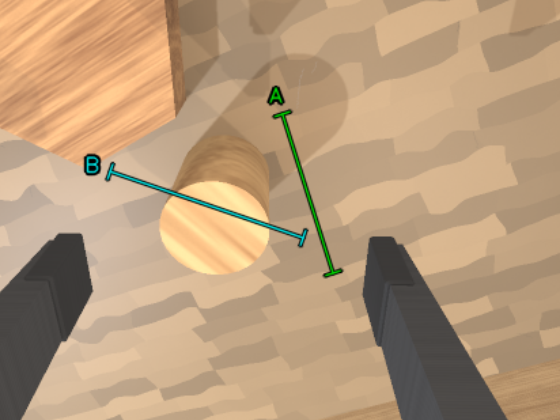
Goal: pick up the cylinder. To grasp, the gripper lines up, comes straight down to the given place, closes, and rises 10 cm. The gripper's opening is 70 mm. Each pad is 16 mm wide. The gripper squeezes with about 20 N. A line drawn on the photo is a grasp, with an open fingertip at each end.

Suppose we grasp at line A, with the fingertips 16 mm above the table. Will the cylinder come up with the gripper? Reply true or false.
false
